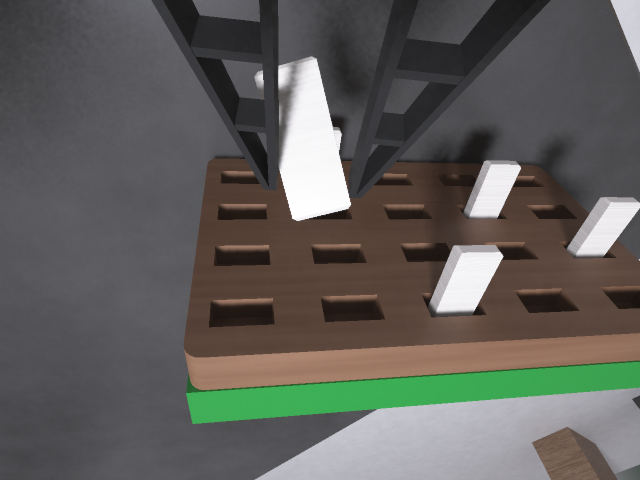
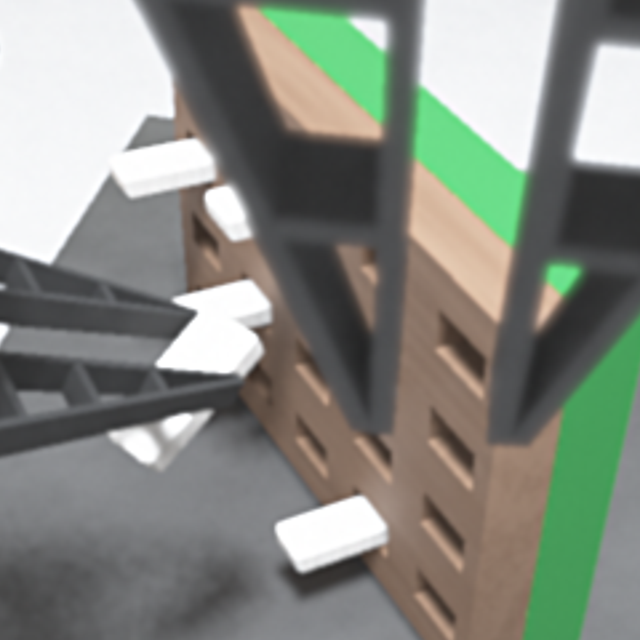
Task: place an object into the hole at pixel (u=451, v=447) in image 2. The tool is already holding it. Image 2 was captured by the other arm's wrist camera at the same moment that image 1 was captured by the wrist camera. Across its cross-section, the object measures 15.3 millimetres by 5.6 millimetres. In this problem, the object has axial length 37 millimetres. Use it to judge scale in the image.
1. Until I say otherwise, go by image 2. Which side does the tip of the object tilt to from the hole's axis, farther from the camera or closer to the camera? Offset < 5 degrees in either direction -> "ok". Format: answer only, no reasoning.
Closer
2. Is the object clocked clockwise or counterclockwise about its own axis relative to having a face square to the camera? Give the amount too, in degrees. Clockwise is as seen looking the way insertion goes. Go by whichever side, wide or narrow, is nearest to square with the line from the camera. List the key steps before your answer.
Across its tip, its midline runs from (216, 313) to (258, 341)
Square to the camera, that would run from (214, 307) to (260, 347)
So it's rolled about 35° counterclockwise
Final answer: 35 degrees counterclockwise
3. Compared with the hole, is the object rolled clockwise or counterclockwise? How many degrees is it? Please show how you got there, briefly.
Across its tip, its midline runs from (216, 313) to (258, 341)
Matched to the hole, that would run from (218, 315) to (256, 338)
So it's rolled about 9° clockwise
Final answer: 9 degrees clockwise
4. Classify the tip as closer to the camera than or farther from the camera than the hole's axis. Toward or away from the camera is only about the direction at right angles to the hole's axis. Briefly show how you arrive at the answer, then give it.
Image 2: tip at (237, 327), hole at (451, 447)
Image 1: tip at (323, 213), hole at (242, 255)
Let g be the gap along the axis, d the offset away from image 2's camera, and s the offset downward in image 2
s ≈ -41.5 mm
In image 2 it looks 37.8 mm out along the axis: 0.9 g + 0.43 d + 0.03 s = 37.8
In image 1 it looks 21.1 mm across the axis (right is positive): 0.76 d - 0.65 s = 21.1
Solving: g = 47.1 mm, d = -7.7 mm
Final answer: Closer
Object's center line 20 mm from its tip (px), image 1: (303, 137)
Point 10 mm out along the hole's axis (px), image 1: (241, 235)
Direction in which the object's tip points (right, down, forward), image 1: [0.25, 0.94, 0.23]
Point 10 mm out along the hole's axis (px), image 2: (416, 459)
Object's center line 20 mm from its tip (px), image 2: (180, 393)
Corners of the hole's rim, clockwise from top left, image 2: (431, 405), (475, 455), (471, 491), (428, 441)
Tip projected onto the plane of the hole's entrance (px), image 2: (416, 279)
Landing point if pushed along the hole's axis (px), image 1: (308, 325)
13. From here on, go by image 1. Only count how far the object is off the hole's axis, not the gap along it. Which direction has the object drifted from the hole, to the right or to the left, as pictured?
It has drifted to the right.
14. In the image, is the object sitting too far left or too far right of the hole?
Right
